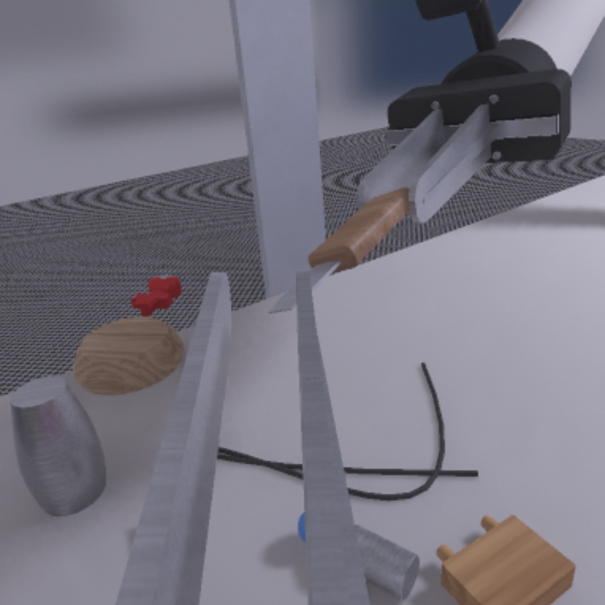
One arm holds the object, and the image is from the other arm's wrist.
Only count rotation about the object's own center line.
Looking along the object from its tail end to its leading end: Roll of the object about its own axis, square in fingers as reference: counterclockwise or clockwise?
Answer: Clockwise

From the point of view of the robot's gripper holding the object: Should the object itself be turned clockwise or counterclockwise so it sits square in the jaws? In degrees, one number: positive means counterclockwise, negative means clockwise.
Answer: +16
